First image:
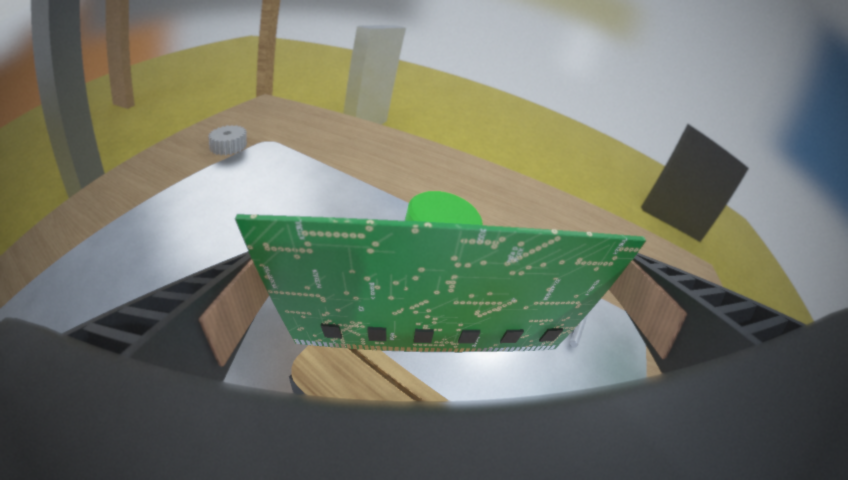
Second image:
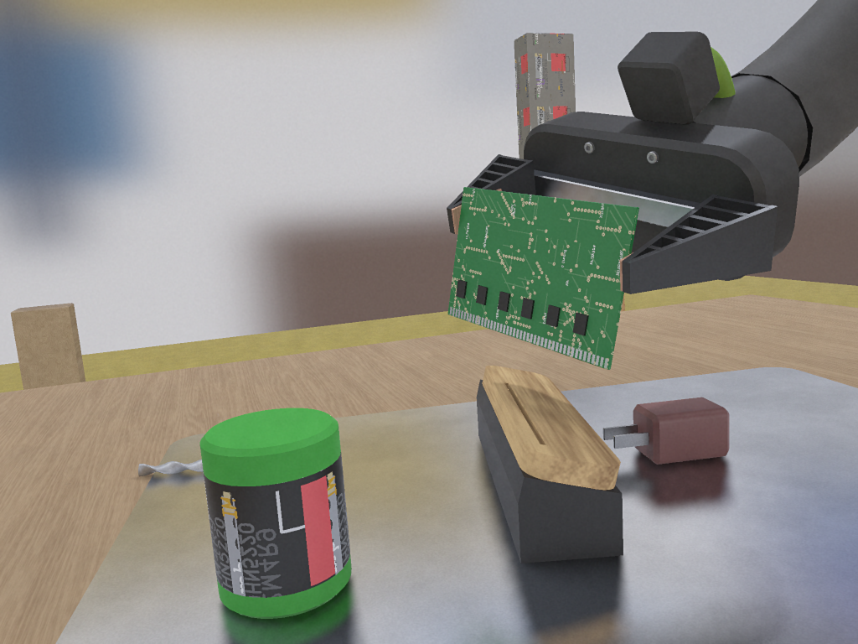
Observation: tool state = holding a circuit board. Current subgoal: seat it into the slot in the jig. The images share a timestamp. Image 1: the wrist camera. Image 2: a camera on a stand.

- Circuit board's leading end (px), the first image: [429, 350]
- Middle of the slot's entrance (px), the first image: [430, 408]
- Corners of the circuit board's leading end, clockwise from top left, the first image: [302, 340], [548, 346], [549, 350], [301, 344]
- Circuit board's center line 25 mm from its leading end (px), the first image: [438, 315]
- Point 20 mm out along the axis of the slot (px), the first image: [435, 400]
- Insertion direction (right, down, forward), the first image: [-0.08, 0.61, 0.79]
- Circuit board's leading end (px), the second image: [519, 338]
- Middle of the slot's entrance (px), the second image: [522, 408]
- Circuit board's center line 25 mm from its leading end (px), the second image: [527, 280]
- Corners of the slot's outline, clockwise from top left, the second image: [504, 382], [509, 383], [545, 443], [539, 442]
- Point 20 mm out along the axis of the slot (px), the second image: [531, 365]
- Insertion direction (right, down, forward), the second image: [-0.19, 0.97, 0.15]
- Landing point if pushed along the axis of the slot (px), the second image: [503, 412]
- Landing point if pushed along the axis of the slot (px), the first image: [422, 374]

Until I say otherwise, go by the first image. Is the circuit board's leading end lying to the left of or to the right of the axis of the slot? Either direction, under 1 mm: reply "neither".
Left

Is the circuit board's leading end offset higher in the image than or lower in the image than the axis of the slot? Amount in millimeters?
Higher, 15.3 mm

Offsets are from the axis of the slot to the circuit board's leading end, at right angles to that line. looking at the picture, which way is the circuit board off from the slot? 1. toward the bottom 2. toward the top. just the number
2

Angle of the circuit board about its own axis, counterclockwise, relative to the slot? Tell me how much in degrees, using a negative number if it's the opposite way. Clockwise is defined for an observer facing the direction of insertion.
37

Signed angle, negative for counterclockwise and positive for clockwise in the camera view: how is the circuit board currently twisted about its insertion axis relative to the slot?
-37°

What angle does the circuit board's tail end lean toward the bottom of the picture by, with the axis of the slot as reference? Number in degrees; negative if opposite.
-5

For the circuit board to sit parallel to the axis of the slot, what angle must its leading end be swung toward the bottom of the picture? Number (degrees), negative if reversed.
-5
